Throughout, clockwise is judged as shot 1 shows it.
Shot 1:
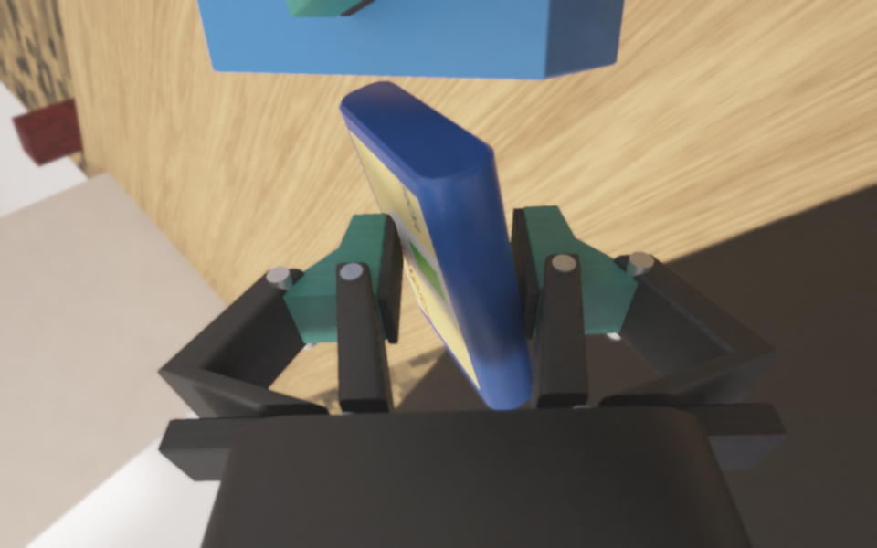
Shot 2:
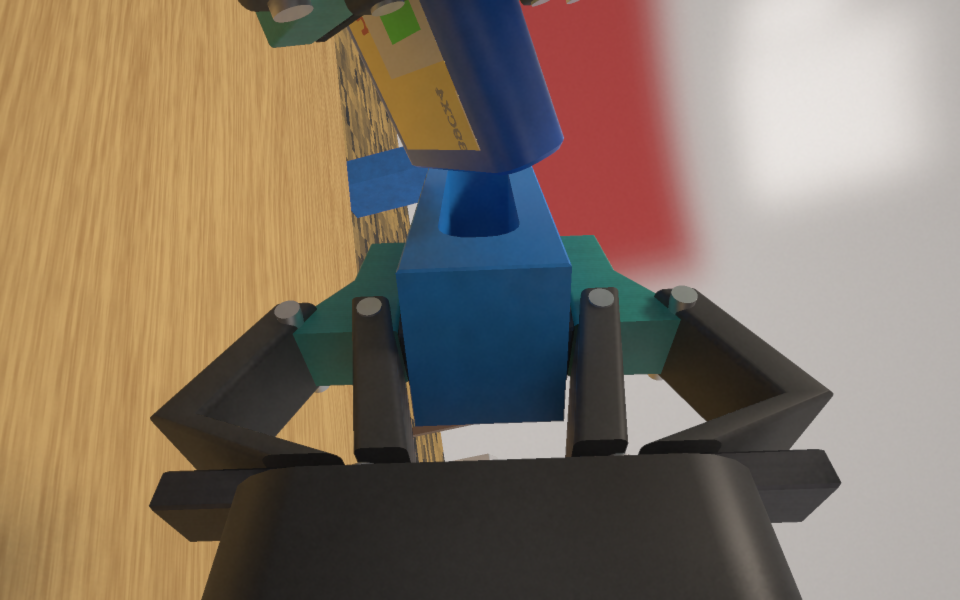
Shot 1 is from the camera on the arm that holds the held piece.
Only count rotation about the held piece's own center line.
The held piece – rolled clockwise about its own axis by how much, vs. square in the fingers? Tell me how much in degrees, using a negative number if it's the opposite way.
-27
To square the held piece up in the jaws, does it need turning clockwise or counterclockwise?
clockwise
